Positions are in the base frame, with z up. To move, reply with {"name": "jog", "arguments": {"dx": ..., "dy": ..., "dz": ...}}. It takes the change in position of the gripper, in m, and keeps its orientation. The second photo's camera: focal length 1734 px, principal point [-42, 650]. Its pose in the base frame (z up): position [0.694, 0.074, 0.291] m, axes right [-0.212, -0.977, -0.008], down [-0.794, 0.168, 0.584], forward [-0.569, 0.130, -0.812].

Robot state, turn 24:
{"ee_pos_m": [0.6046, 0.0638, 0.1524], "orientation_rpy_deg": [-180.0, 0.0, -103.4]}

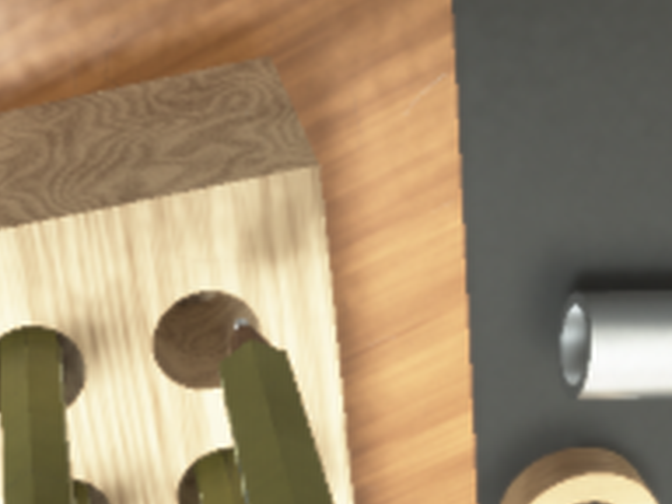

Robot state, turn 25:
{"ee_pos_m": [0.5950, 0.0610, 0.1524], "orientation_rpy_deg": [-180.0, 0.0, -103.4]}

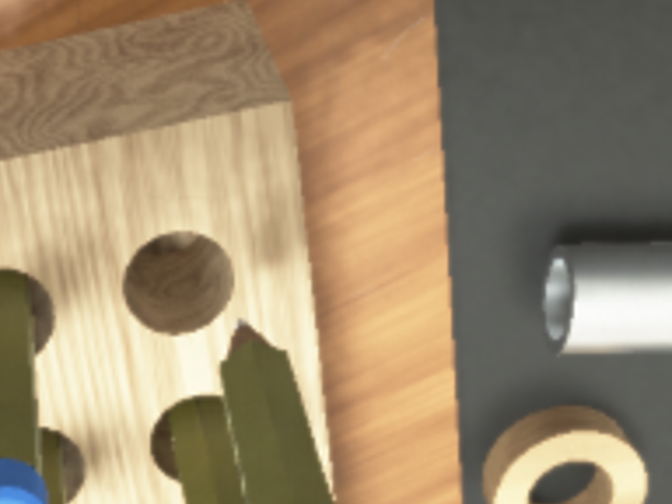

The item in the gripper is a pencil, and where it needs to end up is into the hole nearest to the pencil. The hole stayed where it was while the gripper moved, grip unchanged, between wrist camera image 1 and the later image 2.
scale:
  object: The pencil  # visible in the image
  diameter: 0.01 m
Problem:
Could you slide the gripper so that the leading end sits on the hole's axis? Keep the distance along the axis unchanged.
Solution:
{"name": "jog", "arguments": {"dx": 0.0001, "dy": 0.0069, "dz": 0.0000}}
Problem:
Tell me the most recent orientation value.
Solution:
[-180.0, 0.0, -103.4]
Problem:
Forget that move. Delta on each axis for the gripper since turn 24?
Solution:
[-0.0096, -0.0028, 0.0000]
